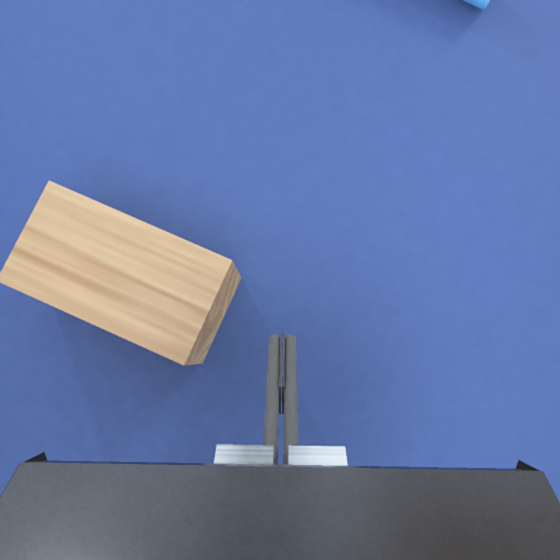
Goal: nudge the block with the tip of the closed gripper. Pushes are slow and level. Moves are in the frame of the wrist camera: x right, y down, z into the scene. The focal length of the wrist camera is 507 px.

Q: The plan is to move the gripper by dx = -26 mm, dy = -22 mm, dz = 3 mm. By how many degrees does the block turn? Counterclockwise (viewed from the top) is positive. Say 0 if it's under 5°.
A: 7
